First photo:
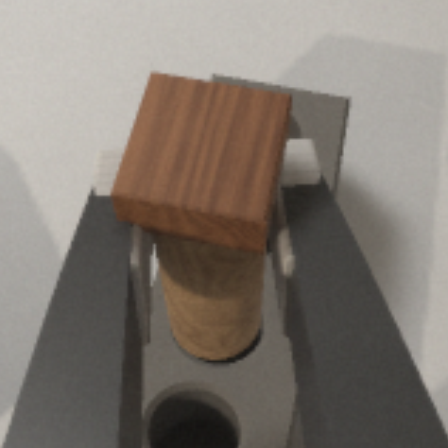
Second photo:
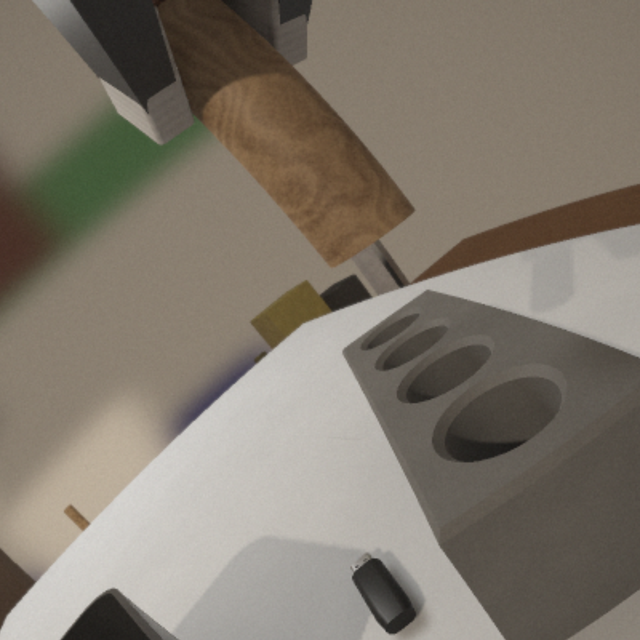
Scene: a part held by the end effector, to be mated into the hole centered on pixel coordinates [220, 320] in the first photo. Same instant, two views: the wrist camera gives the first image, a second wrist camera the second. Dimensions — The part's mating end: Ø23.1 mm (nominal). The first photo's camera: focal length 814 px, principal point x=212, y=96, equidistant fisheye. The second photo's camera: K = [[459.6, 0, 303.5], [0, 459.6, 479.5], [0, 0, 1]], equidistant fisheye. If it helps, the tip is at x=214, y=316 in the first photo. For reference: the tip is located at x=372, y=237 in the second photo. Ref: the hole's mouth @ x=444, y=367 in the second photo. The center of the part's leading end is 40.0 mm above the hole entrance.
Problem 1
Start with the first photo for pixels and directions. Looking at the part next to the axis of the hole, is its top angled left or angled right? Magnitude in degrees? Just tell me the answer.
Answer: 1.4° left
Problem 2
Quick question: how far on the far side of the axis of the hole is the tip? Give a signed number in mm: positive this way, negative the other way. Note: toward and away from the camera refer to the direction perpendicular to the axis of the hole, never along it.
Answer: -14
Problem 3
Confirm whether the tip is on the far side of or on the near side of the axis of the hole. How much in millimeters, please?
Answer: 14 mm to the near side
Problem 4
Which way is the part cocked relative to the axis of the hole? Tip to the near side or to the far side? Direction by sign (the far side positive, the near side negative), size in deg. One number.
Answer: 0.9
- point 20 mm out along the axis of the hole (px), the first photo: x=221, y=295
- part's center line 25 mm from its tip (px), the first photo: x=212, y=278
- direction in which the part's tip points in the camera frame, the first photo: [0.02, 0.59, 0.81]
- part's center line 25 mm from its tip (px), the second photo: x=300, y=151
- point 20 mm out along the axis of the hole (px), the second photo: x=404, y=306
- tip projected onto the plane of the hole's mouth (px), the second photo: x=465, y=378
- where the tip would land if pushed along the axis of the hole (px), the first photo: x=214, y=364
